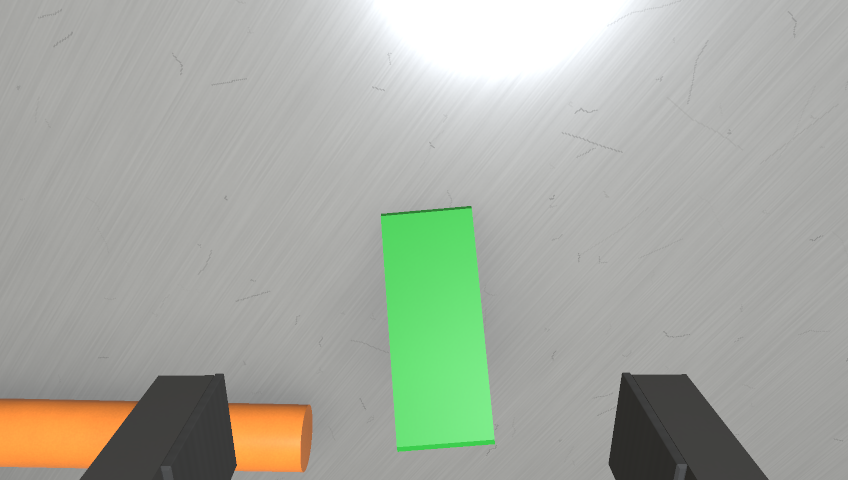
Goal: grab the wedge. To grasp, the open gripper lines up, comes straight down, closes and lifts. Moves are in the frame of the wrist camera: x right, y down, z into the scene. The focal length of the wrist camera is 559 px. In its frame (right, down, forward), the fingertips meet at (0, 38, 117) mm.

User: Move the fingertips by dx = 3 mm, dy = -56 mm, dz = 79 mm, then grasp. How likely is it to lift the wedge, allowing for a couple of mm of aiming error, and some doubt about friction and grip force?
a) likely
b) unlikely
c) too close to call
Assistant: b

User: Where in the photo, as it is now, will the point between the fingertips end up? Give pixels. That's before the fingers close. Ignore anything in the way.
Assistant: (431, 186)

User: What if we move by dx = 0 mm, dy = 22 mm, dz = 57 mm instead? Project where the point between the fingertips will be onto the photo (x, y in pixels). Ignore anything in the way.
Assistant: (423, 431)
